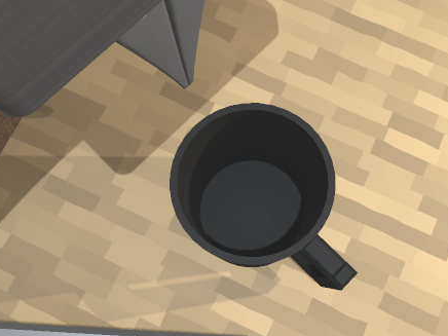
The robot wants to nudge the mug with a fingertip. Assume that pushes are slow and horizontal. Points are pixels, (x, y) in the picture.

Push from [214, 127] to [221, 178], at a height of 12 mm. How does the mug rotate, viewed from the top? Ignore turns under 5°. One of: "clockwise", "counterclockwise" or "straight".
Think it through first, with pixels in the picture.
In the picture, it goes mostly down.
The center of mass is at [259, 208]. Projected to the push's height, it's at [258, 214].
The push's line passes left of the center of mass.
Pushing down, left of the center of mass, turns it counterclockwise.
Answer: counterclockwise
